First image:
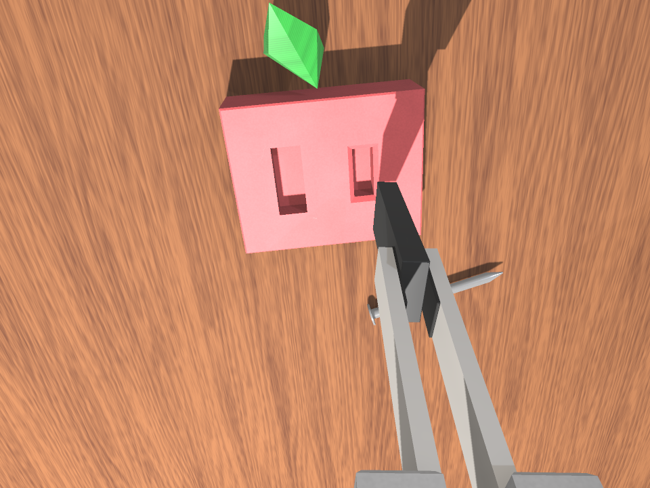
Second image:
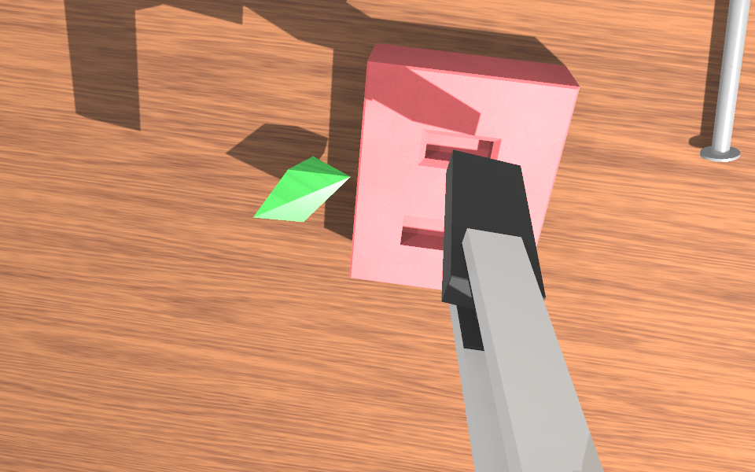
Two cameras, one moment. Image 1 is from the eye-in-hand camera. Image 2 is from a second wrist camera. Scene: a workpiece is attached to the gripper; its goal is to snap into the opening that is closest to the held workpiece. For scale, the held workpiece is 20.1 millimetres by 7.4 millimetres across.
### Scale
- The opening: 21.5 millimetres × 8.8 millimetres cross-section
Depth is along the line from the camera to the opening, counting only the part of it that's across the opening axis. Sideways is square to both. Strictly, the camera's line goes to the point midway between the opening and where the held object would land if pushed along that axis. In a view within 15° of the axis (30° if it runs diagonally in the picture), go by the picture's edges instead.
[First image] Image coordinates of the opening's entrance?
(363, 174)

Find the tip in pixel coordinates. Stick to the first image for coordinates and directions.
(384, 206)

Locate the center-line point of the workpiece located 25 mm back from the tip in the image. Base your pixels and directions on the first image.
(393, 235)

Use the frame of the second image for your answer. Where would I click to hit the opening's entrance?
(458, 152)

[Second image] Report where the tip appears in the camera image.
(483, 168)

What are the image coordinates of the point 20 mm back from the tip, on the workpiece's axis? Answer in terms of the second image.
(485, 203)

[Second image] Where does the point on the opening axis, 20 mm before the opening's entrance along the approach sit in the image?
(459, 177)

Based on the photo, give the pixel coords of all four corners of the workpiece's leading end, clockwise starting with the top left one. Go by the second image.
(452, 149), (520, 165), (512, 186), (446, 171)

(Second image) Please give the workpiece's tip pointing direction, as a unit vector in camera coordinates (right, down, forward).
[0.11, -0.55, 0.83]

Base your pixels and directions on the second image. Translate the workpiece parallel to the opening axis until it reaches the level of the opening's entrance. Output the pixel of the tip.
(479, 141)

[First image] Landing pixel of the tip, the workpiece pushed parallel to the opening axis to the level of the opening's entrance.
(374, 186)

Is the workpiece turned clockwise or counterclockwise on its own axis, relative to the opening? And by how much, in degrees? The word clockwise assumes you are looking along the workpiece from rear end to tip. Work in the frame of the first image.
7 degrees clockwise

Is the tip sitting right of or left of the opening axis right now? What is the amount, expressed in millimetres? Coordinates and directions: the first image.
2.1 mm right

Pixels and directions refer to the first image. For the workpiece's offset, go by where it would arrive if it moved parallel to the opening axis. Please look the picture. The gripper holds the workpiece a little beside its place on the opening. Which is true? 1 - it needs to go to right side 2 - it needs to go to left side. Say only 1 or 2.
2

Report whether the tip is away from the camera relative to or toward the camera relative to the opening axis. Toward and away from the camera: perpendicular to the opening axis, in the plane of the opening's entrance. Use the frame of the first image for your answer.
away

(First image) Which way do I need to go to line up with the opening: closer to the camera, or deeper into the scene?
Closer to the camera.

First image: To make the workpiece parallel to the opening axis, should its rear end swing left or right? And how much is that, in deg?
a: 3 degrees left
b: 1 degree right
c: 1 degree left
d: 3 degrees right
d

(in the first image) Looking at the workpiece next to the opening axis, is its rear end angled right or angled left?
left
